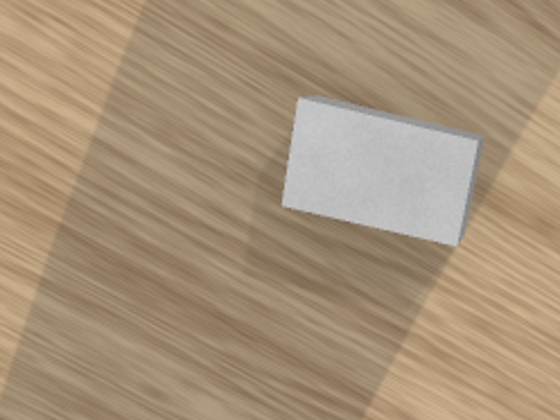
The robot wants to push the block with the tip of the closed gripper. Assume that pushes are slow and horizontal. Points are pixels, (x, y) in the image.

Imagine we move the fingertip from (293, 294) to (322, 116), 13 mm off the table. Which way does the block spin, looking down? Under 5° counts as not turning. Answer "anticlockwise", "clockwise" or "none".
clockwise
